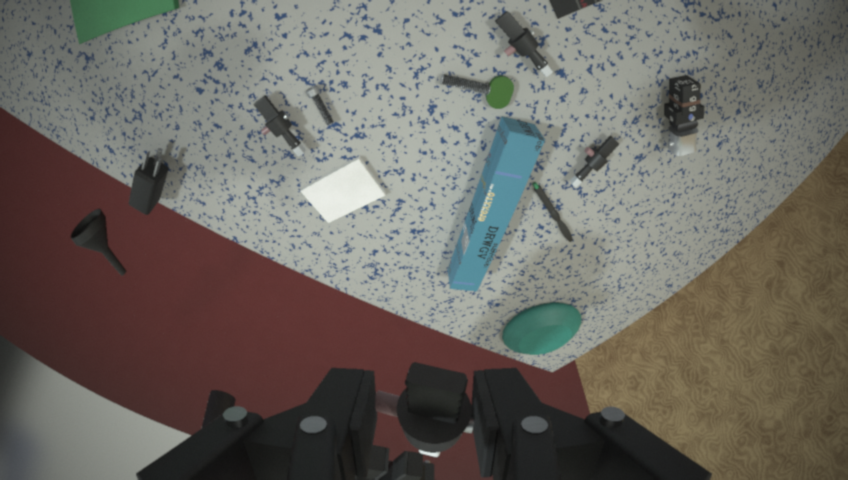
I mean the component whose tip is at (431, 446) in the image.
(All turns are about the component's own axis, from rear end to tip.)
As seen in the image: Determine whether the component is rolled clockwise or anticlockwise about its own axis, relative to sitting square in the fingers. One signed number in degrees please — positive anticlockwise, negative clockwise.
-15
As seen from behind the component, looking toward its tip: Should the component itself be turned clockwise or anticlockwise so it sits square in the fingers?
anticlockwise
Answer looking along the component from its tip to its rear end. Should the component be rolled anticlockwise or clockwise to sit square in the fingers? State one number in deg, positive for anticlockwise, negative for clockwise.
-15
